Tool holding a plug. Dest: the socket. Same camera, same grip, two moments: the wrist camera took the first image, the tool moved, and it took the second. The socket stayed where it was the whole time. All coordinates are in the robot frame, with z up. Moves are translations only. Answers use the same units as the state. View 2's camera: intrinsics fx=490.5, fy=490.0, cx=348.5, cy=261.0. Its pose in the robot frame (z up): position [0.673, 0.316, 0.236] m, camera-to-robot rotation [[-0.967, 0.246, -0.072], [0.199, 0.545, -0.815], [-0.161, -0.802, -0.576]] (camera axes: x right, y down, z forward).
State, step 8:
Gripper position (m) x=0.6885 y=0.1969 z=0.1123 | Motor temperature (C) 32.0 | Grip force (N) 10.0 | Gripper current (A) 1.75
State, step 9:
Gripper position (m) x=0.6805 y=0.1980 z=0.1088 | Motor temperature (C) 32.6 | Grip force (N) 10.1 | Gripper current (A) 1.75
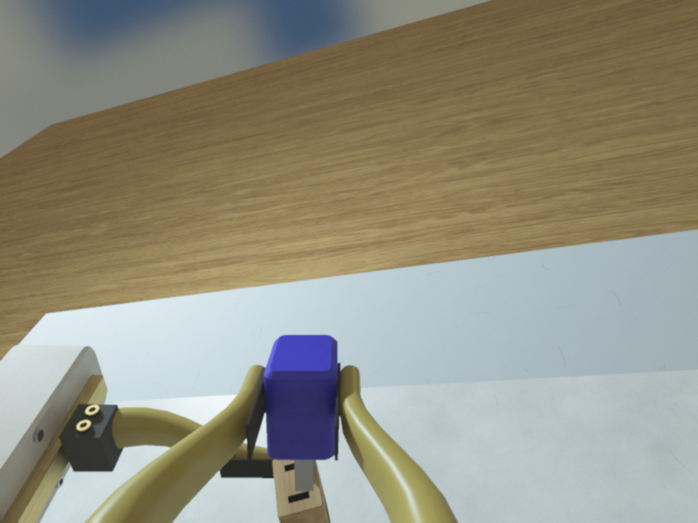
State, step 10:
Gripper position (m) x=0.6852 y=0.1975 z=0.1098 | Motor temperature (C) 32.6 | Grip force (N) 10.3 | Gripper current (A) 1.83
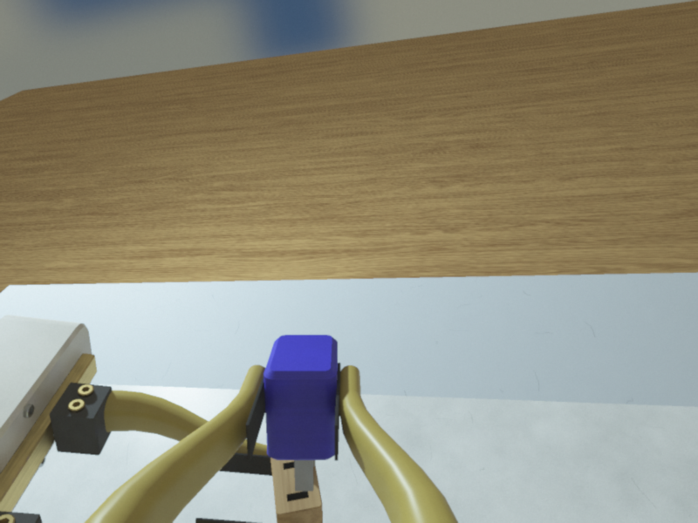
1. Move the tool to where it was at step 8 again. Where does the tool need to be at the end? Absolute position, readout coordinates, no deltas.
x=0.6885 y=0.1969 z=0.1123
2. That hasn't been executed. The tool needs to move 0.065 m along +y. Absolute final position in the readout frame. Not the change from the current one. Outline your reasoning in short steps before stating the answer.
Now at x=0.6852 y=0.1975 z=0.1098
Move by x=0.0000 y=0.0650 z=0.0000
x: 0.6852 + 0.0000 = 0.6852
y: 0.1975 + 0.0650 = 0.2625
z: 0.1098 + 0.0000 = 0.1098
=> x=0.6852 y=0.2625 z=0.1098
